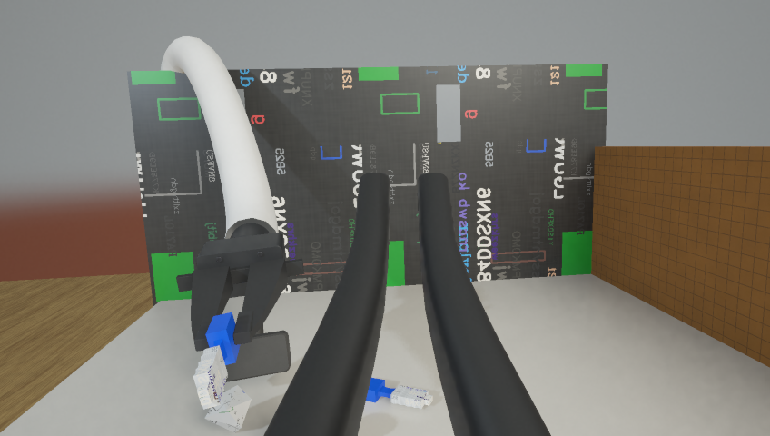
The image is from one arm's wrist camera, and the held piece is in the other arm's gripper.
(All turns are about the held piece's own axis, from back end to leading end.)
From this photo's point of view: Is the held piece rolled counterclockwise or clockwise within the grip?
counterclockwise
